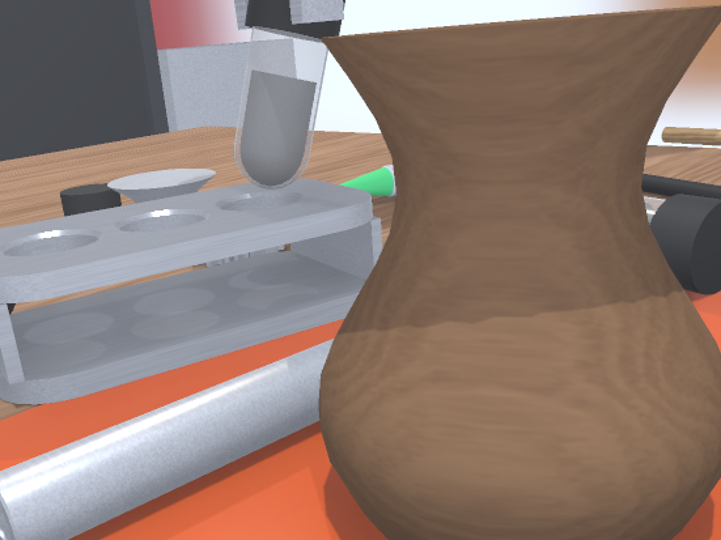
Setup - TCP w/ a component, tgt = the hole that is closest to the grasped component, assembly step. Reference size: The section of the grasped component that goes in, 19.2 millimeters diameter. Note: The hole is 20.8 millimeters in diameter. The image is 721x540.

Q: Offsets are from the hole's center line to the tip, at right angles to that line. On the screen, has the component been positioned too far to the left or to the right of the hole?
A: It has been positioned too far to the right.
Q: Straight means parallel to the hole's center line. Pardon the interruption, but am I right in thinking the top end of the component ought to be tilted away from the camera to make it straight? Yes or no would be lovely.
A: No
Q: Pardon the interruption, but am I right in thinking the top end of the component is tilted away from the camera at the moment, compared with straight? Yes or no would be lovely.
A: Yes
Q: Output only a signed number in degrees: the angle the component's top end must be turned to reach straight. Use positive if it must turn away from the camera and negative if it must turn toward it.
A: -2.4
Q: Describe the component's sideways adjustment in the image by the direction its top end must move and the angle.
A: Left, 15.8°
